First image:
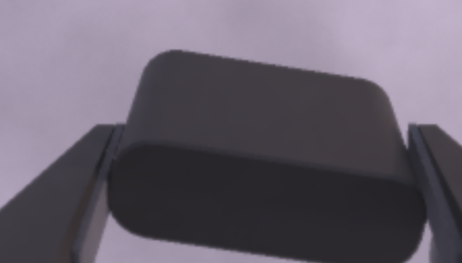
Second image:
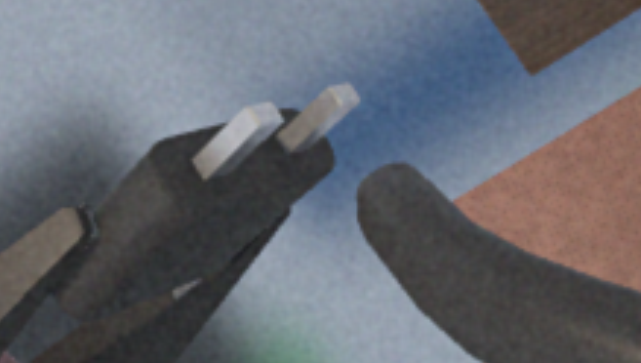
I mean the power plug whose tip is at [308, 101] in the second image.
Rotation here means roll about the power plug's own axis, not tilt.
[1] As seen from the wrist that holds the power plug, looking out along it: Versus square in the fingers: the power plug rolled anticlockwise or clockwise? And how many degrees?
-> 9° clockwise
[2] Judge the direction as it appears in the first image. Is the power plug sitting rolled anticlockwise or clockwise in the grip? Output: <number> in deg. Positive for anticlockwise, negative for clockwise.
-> -9
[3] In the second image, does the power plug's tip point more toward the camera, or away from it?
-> toward
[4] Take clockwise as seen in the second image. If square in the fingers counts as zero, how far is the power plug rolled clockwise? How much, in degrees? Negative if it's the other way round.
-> -9
